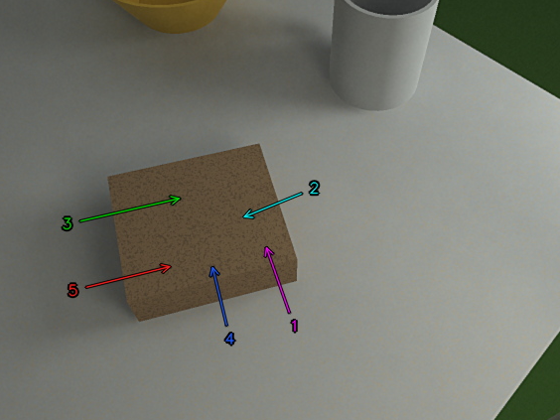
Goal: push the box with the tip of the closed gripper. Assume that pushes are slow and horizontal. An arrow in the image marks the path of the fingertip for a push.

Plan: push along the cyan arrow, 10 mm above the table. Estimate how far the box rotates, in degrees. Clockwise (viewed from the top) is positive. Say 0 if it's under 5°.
0
